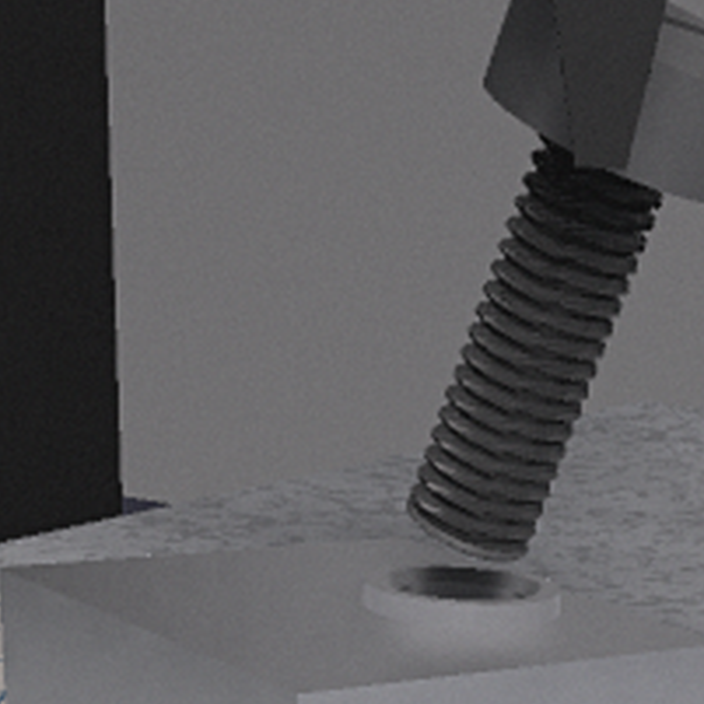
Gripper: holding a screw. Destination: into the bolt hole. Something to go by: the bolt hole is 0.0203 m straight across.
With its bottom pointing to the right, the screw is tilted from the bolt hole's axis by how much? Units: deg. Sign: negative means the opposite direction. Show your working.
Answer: Bottom at (465, 531)
50 mm back along its center line: (584, 212)
If it were straight, that would be at (474, 174)
The difference has a component of 110.6 px to the right
At about 7.09 px/mm, that's 110.6 / 7.09 = 15.6 mm
Its top leans asin(15.6 / 50) = 18° that way, so its bottom points to the left
Final answer: -18
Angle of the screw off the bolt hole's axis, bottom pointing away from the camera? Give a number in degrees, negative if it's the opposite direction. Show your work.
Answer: If it were straight, the screw would be seen about 80° from end-on
It's seen about 71° from end-on
Its top leans 80 - 71 = 9° nearer to the camera, so its bottom points further from the camera
Final answer: 9
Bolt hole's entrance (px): (462, 583)
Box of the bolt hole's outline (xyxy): [395, 569, 528, 597]
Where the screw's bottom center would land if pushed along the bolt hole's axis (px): (464, 580)
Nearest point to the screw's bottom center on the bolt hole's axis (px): (463, 534)
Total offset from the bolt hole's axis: 2.4 mm
